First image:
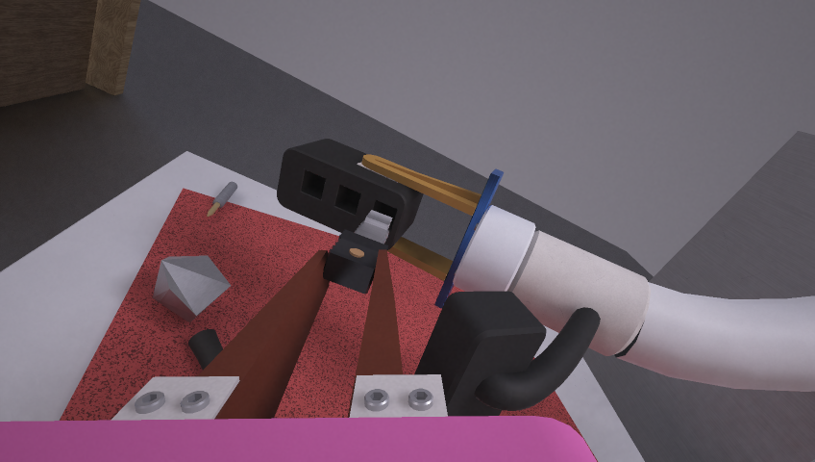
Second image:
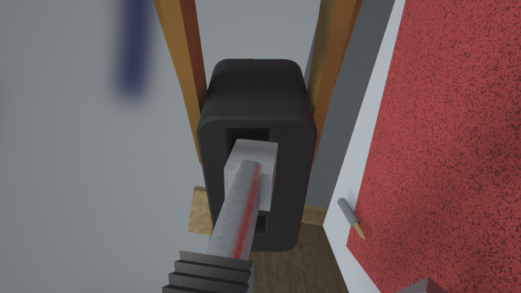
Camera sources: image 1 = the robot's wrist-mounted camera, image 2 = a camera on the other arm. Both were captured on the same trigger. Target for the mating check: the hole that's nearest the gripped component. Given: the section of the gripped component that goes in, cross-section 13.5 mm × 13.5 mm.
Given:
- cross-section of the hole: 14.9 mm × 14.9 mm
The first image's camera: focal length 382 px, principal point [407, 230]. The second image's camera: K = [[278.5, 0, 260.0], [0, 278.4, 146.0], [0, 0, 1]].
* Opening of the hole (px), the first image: [382, 215]
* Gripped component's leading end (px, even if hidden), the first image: [379, 222]
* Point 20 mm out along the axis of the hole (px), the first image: [370, 226]
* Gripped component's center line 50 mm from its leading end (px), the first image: [363, 248]
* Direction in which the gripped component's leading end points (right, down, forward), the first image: [0.09, -0.28, 0.96]
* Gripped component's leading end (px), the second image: [258, 153]
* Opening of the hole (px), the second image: [248, 145]
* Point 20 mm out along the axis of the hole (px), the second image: [247, 188]
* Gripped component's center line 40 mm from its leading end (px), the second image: [231, 247]
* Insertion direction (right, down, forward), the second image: [-0.01, -0.65, 0.76]
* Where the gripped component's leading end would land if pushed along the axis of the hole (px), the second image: [258, 145]
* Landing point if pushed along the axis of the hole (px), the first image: [381, 220]

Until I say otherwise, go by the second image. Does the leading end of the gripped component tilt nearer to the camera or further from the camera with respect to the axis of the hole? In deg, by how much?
Further, 10 degrees

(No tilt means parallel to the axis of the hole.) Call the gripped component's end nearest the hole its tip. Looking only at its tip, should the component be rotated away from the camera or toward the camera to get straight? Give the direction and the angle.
Toward the camera, 10°

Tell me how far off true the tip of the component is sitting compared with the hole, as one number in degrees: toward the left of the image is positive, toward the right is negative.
-9°

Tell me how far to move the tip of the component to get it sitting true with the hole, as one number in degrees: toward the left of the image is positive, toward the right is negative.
9°

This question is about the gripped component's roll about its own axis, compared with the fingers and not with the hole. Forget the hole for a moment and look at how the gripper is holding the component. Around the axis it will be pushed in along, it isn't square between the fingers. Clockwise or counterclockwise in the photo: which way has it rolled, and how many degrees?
clockwise, 20 degrees
